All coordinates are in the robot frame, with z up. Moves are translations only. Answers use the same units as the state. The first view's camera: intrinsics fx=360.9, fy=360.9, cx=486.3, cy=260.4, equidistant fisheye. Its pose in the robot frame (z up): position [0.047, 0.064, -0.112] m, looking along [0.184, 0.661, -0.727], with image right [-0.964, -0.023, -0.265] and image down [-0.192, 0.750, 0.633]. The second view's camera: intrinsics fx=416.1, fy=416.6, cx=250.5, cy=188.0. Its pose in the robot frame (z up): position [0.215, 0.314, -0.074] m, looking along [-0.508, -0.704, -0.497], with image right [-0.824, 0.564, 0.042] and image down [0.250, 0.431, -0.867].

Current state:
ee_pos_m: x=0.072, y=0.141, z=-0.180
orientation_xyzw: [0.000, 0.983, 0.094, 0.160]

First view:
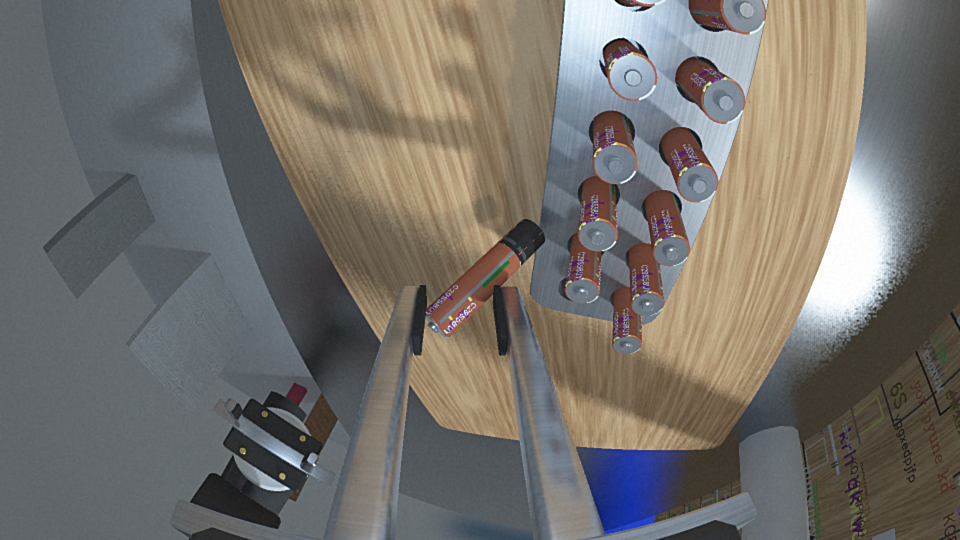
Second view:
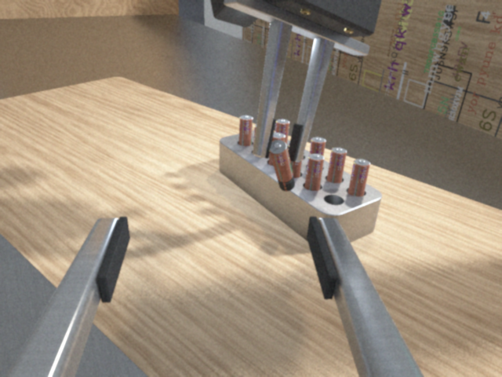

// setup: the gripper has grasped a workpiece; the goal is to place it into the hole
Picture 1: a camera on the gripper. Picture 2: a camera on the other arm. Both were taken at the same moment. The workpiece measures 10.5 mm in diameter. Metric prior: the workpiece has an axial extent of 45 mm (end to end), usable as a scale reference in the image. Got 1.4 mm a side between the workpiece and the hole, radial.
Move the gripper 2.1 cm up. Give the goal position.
x=0.072, y=0.141, z=-0.159
